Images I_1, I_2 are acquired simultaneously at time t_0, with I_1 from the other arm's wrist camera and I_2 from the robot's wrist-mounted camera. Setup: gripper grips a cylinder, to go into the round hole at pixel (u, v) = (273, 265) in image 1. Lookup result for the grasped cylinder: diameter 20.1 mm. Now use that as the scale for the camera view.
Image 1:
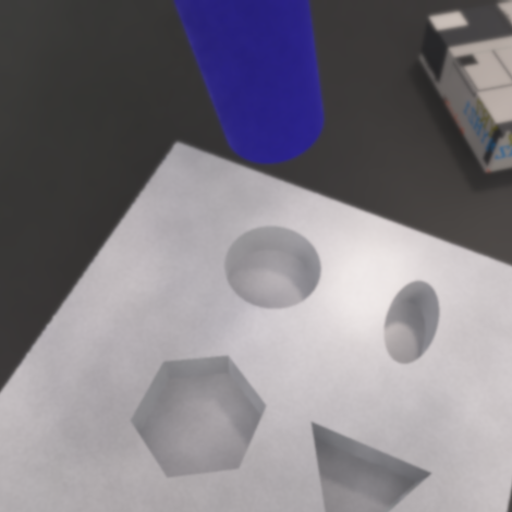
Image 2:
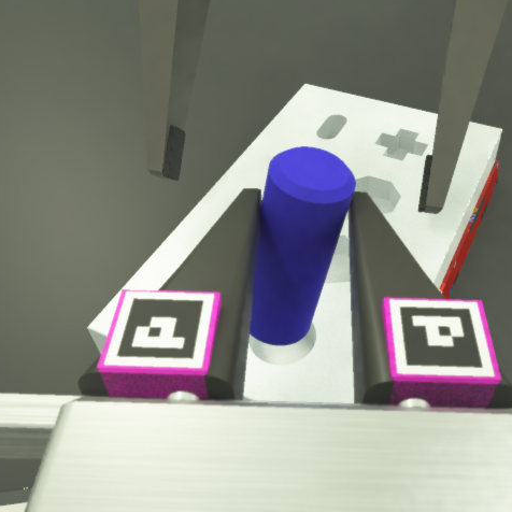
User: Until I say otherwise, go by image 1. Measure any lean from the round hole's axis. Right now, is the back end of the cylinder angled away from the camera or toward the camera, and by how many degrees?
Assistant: Toward the camera, 5 degrees
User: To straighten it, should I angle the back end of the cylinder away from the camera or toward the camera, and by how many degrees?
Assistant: Away from the camera, 5 degrees
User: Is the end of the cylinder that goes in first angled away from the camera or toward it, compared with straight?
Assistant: away
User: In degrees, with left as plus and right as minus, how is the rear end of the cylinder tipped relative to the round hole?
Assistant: +13°
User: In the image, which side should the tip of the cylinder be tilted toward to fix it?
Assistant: Left
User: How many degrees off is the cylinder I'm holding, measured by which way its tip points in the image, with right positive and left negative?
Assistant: 13°
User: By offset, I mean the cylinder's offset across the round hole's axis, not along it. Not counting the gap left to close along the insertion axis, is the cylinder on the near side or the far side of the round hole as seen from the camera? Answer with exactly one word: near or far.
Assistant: far
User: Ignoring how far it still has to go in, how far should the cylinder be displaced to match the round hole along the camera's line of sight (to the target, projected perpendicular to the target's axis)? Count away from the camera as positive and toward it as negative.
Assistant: -15.0 mm
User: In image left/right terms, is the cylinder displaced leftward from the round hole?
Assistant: Yes
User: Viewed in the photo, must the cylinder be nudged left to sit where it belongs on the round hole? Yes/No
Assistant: No
